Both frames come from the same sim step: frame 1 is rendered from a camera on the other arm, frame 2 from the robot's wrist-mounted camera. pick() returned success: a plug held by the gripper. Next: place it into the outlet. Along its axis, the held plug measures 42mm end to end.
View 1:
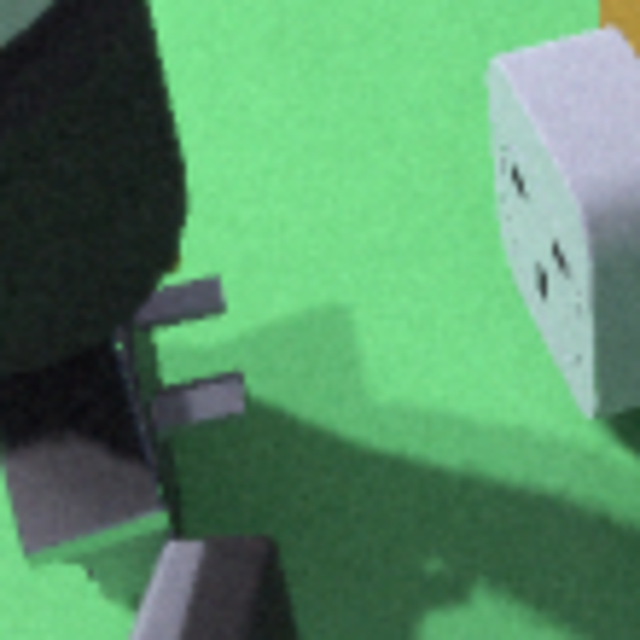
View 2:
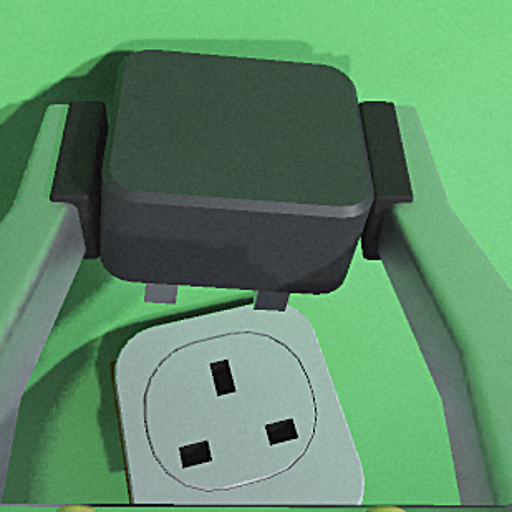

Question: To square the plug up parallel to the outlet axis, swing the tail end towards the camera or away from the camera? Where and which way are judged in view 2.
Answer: towards
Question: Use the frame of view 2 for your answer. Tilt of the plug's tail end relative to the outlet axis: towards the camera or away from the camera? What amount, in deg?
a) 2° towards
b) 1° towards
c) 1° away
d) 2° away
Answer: d
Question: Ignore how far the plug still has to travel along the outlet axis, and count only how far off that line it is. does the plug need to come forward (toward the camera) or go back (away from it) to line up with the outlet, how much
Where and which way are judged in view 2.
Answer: forward, 3 mm
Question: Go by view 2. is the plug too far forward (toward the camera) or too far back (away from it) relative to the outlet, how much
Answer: too far back, 3 mm
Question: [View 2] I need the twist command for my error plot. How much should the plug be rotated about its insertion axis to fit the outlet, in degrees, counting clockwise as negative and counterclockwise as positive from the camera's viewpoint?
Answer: 14°
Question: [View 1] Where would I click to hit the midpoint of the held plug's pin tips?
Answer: [240, 369]
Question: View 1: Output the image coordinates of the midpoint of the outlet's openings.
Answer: [540, 254]
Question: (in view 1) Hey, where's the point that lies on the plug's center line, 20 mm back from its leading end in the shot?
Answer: [136, 392]
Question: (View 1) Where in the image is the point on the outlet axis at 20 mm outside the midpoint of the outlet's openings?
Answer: [440, 284]
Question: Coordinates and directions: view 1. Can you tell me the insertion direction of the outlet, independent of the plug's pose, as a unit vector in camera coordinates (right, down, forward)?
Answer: [0.92, -0.30, 0.27]
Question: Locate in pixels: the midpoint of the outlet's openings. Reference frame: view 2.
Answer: [229, 405]
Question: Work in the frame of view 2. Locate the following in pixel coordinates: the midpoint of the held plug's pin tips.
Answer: [215, 259]
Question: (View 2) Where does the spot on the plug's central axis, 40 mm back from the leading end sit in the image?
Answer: [238, 127]
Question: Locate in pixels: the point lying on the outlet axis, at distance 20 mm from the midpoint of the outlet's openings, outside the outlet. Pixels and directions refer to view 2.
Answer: [229, 367]
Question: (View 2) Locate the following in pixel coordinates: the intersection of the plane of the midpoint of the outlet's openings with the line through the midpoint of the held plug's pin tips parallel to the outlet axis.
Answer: [218, 392]
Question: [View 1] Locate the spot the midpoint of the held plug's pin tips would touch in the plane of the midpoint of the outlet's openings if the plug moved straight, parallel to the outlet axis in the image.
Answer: [545, 276]
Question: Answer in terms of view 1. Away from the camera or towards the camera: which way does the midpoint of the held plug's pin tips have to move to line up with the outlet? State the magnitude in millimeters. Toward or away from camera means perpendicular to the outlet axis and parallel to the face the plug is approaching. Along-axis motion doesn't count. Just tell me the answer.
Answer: towards, 2 mm
